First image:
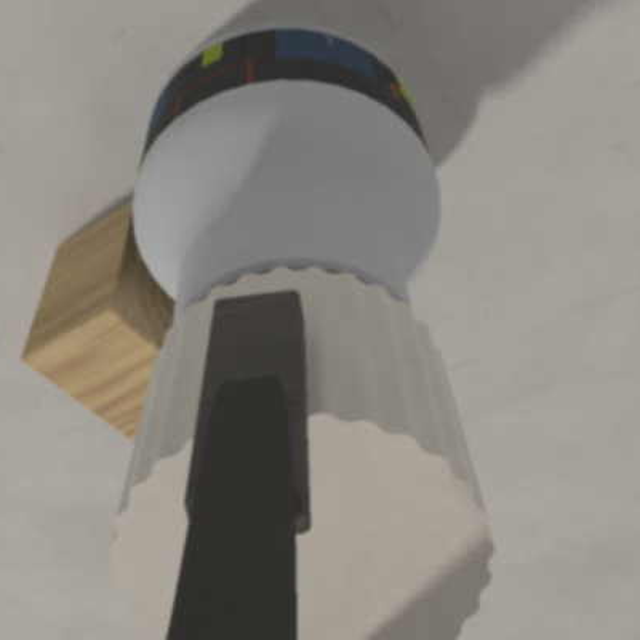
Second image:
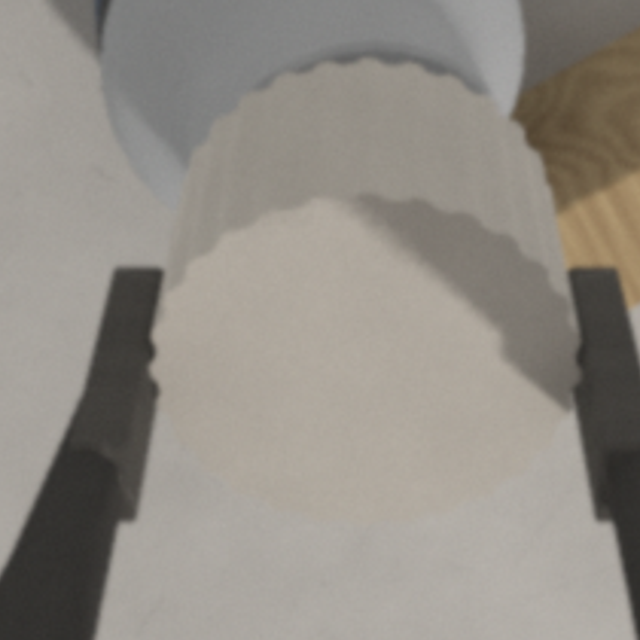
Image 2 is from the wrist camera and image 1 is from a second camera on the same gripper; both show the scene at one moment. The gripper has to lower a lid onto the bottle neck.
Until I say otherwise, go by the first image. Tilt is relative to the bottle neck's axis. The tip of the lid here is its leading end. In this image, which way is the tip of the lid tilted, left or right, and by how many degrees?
Right, 2 degrees
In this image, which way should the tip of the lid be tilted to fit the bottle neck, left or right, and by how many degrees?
Left, 2 degrees
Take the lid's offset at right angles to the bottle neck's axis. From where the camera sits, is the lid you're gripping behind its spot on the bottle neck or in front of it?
In front
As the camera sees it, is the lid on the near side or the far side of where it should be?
the near side
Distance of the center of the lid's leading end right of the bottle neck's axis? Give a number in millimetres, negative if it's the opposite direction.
0.3
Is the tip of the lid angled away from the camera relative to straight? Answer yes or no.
yes
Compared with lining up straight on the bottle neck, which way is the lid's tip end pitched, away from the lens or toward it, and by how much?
Away from the lens, 11°
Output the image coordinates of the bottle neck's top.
x=294, y=353
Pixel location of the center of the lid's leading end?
x=298, y=393
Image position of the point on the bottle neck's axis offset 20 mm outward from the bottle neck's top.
x=299, y=456
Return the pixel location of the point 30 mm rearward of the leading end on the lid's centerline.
x=301, y=558
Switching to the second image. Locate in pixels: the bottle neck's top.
x=361, y=188
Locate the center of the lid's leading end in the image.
x=365, y=223
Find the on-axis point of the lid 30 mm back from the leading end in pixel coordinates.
x=365, y=367
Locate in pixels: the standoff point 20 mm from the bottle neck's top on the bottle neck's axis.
x=391, y=269
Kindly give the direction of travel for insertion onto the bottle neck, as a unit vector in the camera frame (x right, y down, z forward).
[-0.20, -0.53, 0.83]
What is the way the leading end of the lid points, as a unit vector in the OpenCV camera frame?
[0.00, -0.55, 0.84]
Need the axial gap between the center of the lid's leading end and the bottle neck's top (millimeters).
9.6 mm
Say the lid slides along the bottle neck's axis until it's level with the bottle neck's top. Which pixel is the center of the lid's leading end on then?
x=352, y=186
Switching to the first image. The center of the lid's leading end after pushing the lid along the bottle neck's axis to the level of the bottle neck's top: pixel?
x=296, y=347
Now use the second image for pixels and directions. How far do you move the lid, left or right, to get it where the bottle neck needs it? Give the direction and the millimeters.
1.2 mm right
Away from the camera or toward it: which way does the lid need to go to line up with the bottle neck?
away
